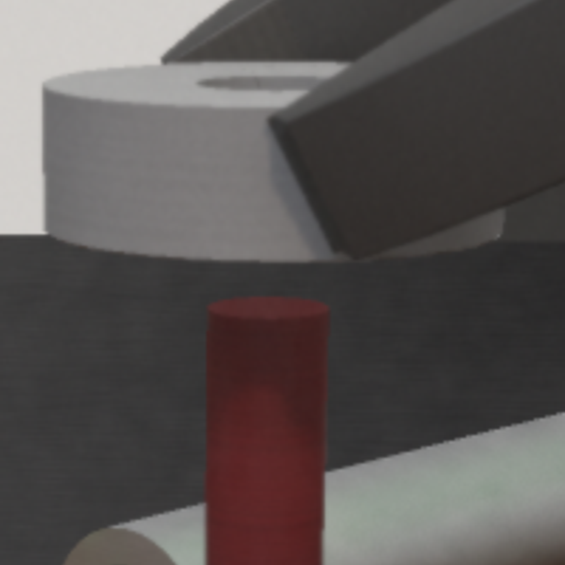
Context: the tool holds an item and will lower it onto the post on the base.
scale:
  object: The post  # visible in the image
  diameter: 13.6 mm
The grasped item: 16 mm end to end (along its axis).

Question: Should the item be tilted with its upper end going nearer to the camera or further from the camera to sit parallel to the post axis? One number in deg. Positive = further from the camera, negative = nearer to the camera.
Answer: -1
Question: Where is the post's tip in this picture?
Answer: (267, 307)
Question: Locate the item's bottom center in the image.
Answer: (271, 228)
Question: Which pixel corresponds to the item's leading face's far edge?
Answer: (272, 198)
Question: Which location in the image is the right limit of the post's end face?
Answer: (328, 307)
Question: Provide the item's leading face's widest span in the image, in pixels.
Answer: 458 px
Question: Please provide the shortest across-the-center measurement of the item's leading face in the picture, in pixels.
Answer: 65 px
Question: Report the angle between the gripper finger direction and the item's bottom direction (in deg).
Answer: 62°
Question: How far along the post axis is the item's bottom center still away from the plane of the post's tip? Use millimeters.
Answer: 9 mm
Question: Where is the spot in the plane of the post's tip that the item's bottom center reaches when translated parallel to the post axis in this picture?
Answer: (270, 306)
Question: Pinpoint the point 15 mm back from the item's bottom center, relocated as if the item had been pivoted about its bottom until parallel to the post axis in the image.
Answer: (274, 91)
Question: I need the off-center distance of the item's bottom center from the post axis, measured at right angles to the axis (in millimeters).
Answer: 1 mm
